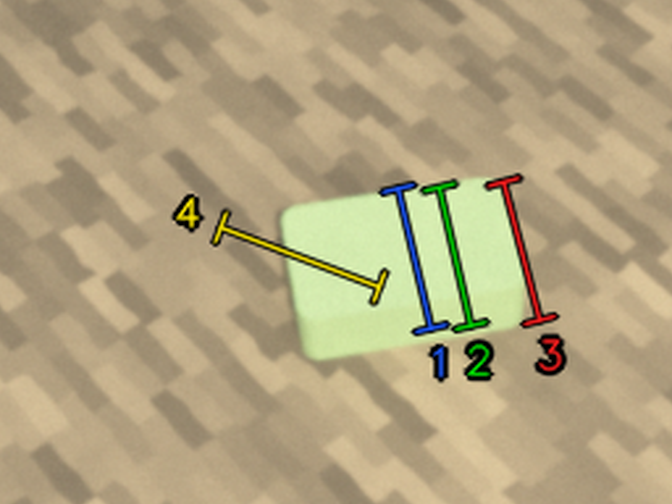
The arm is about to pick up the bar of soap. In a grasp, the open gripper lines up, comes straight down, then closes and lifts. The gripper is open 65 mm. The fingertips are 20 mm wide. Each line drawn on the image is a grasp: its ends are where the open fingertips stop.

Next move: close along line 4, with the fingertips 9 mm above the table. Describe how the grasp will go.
A finger hits the bar of soap on the way in.
